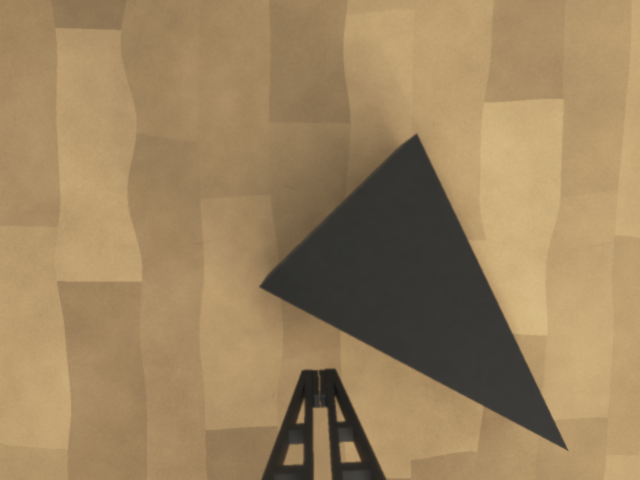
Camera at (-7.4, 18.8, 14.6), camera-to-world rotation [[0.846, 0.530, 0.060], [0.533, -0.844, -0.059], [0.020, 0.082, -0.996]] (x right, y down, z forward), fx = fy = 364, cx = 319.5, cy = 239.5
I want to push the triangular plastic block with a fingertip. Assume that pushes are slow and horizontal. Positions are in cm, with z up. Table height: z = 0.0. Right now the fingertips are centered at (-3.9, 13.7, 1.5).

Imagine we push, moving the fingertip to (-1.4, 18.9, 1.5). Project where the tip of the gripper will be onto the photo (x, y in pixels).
(451, 292)

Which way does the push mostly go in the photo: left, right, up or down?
right

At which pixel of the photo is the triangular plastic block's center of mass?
(408, 287)

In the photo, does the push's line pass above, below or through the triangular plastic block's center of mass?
Below it

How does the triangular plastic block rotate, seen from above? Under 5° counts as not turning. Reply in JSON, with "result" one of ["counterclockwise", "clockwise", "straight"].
{"result": "counterclockwise"}

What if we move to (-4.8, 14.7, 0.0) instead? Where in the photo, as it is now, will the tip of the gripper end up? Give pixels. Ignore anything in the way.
(314, 327)

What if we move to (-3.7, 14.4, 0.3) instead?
(331, 348)
